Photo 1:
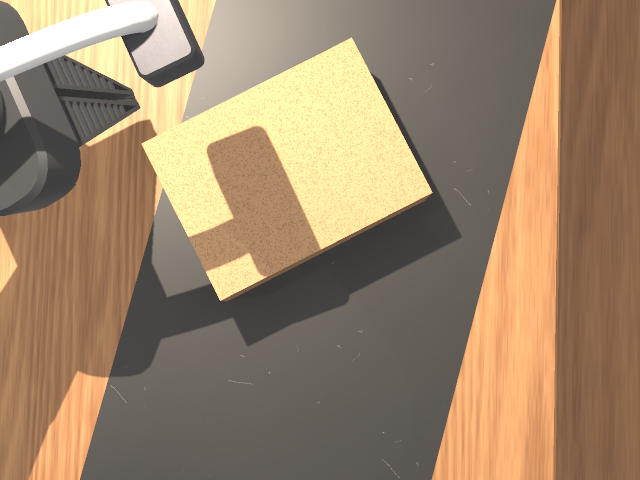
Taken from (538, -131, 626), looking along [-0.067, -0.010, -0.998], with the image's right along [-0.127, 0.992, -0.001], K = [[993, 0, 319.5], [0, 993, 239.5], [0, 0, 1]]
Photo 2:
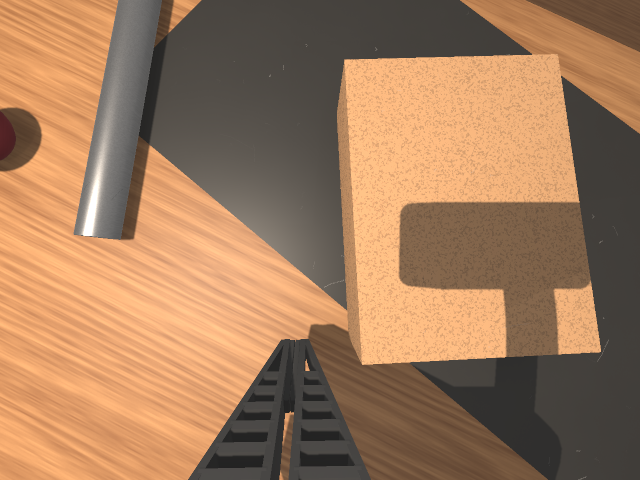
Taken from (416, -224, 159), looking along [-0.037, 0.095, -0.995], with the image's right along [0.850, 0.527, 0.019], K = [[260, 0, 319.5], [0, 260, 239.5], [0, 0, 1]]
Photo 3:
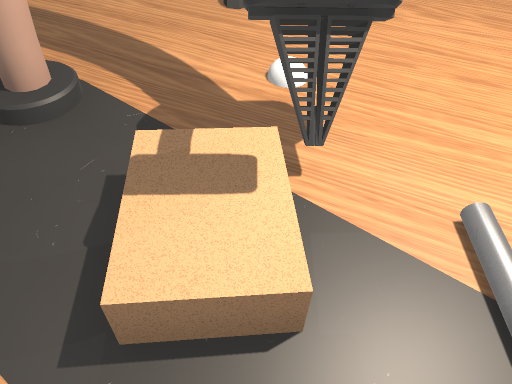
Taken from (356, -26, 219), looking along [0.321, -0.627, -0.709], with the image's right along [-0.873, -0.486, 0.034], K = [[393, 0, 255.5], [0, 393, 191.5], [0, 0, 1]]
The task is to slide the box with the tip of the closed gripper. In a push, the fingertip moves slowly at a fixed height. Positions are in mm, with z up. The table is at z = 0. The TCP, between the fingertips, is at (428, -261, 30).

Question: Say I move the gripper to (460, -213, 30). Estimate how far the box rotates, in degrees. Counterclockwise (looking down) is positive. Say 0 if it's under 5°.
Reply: 18

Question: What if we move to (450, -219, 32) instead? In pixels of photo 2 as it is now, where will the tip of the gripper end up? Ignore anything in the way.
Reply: (379, 294)

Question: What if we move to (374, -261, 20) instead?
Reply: (208, 283)
